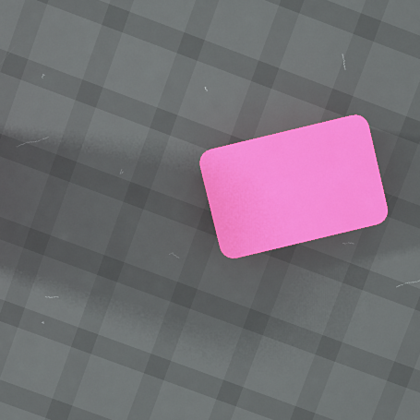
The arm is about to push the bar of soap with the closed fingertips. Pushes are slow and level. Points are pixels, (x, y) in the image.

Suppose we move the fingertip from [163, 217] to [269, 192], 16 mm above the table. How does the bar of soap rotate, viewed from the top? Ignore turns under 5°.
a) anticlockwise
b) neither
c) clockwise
b

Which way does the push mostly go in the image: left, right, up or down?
right
